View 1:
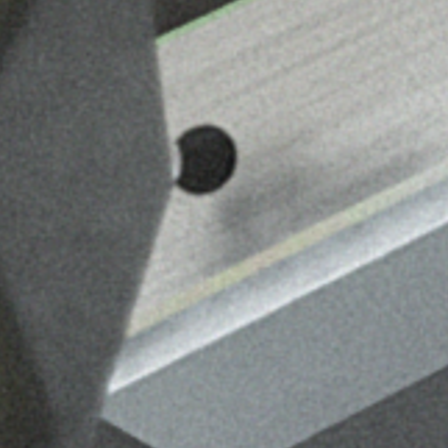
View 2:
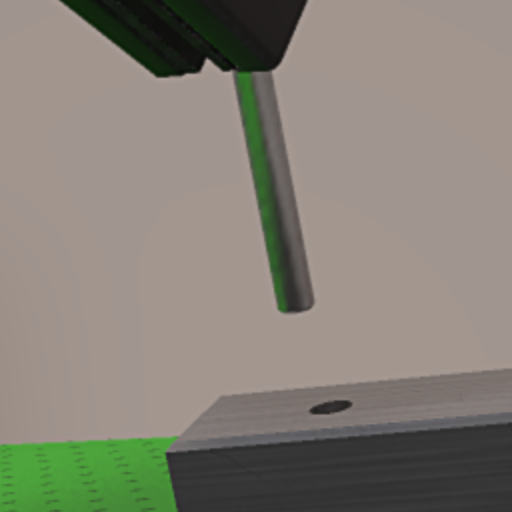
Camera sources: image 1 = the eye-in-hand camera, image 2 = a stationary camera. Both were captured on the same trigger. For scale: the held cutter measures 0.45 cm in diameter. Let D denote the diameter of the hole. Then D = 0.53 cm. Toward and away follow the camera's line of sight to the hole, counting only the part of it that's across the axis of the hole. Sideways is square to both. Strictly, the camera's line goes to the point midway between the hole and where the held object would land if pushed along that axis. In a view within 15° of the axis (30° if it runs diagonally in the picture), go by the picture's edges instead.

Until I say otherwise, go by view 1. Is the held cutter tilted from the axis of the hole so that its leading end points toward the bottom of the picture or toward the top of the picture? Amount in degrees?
0.0°
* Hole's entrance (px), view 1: (202, 159)
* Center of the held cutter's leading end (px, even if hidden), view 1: (148, 165)
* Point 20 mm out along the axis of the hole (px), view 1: (125, 114)
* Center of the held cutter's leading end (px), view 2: (297, 309)
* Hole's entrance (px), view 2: (330, 407)
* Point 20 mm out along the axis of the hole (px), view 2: (300, 247)
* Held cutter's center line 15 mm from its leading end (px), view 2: (273, 186)
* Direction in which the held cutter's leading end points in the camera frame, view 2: [0.19, 0.94, 0.28]
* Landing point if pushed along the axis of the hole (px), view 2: (316, 413)
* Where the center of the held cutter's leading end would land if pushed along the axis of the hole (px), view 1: (196, 190)
